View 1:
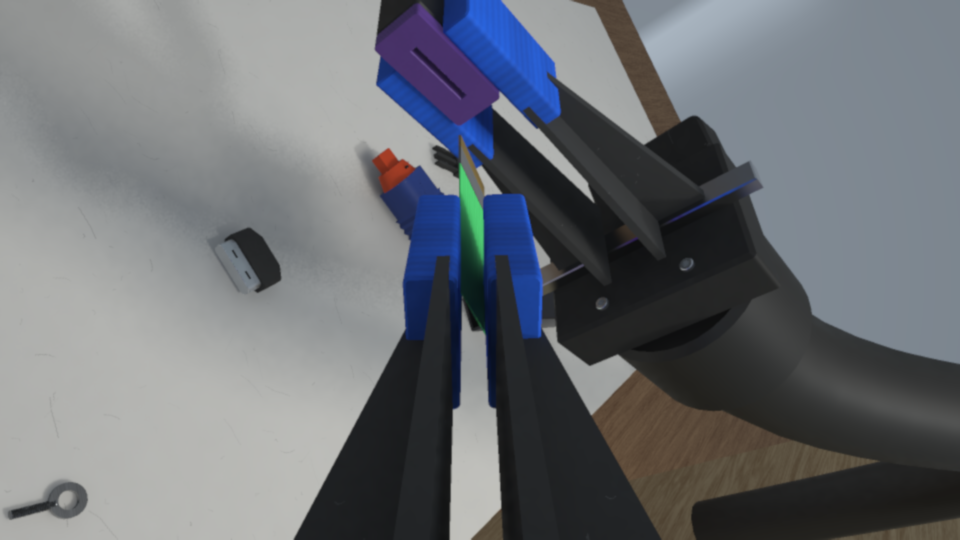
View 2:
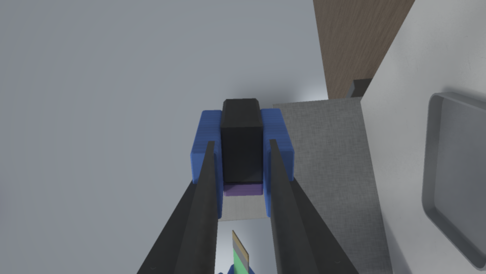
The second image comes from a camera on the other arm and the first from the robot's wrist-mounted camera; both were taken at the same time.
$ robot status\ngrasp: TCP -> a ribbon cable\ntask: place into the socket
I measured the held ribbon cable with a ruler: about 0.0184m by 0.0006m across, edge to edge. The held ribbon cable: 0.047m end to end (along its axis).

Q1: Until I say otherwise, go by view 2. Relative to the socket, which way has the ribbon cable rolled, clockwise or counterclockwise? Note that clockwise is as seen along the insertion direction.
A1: clockwise
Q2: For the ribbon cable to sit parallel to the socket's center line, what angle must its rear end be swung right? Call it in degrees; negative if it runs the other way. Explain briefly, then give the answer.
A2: Tip at (240, 241)
10 mm back along its center line: (240, 259)
If it were straight, that would be at (240, 259)
The difference has a component of 0.0 px right
At about 2.19 px/mm, that's 0.0 / 2.19 = 0.0 mm
Its rear end leans asin(0.0 / 10) = 0° that way
Final answer: 0
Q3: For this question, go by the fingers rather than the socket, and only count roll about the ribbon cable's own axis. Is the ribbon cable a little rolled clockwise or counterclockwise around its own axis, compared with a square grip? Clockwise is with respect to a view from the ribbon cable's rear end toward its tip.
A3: counterclockwise
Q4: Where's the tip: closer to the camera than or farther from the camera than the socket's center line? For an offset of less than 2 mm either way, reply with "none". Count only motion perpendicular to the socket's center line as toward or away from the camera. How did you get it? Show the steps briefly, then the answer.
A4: View 2: tip at (240, 241), socket at (243, 175)
View 1: tip at (472, 162), socket at (439, 74)
Let g be the gap along the axis, d the offset away from view 2's camera, and s the offset to the right in view 2
s ≈ -2.3 mm
In view 2 it looks 29.2 mm out along the axis: 0.88 g - 0.48 d = 29.2
In view 1 it looks 8.9 mm across the axis (right is positive): -0.69 d - 0.72 s = 8.9
Solving: g = 27.5 mm, d = -10.5 mm
Final answer: closer
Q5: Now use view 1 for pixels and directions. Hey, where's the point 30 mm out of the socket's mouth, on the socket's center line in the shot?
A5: (436, 148)
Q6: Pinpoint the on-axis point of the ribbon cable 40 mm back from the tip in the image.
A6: (473, 288)
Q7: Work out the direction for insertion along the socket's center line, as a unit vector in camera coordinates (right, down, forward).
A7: [-0.02, -0.78, 0.62]
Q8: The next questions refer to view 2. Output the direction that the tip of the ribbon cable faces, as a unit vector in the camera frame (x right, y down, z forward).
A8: [-0.02, -0.92, -0.39]
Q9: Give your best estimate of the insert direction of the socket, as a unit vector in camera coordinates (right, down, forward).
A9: [-0.02, -0.92, -0.39]
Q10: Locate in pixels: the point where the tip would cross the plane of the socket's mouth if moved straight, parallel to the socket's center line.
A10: (238, 187)
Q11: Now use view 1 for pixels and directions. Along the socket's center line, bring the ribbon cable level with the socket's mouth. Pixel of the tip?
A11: (470, 94)
